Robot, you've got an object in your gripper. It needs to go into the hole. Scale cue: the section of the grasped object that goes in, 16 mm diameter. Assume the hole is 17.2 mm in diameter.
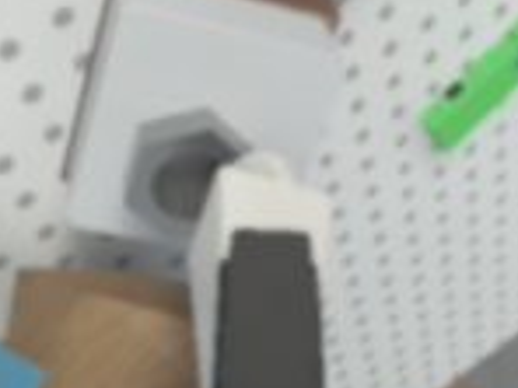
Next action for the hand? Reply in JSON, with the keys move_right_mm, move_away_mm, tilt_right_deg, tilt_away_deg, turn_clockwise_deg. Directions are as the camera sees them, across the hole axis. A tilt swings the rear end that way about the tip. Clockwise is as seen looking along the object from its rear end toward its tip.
{"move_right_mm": -14.6, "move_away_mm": 0.5, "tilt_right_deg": 8, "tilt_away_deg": 4, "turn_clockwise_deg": 0}
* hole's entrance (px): (191, 187)
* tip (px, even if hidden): (261, 184)
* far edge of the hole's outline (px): (198, 219)
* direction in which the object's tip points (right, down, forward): [0.01, -0.57, 0.82]
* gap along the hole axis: 4.6 mm
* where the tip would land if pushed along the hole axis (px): (258, 172)
